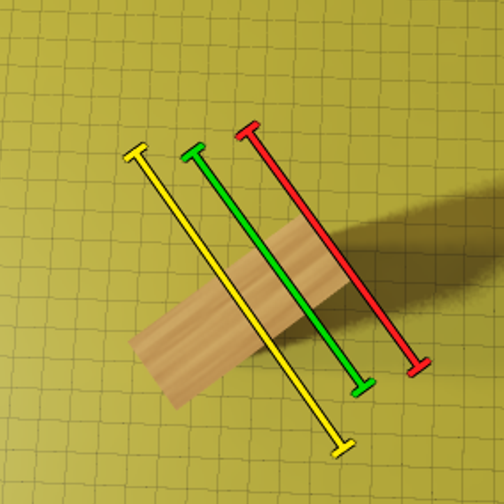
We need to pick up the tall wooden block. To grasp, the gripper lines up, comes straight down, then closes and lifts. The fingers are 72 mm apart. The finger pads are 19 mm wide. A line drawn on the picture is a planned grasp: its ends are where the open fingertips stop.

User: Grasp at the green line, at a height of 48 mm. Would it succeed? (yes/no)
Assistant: yes
